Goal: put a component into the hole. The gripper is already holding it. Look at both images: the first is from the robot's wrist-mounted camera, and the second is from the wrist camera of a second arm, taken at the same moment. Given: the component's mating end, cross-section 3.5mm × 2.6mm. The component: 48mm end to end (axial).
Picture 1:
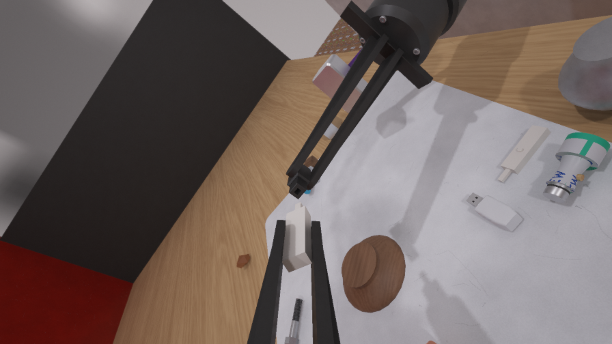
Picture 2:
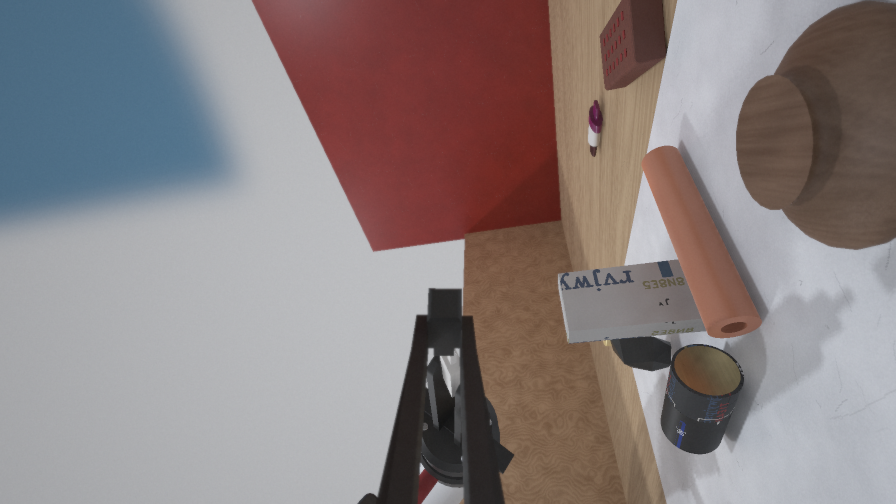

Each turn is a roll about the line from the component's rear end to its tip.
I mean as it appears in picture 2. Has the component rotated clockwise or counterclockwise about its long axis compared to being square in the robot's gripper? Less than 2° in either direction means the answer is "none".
Clockwise

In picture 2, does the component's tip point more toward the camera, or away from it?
Toward

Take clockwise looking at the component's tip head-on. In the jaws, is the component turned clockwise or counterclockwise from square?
Clockwise

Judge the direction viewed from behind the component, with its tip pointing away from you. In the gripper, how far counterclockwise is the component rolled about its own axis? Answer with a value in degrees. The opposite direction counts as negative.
29
